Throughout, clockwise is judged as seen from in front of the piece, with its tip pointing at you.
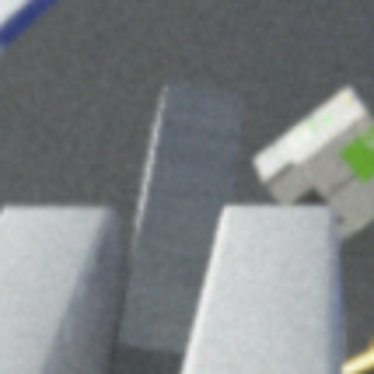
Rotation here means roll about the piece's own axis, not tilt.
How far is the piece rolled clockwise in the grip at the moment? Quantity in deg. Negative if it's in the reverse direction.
-19

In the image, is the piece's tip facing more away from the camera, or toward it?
away
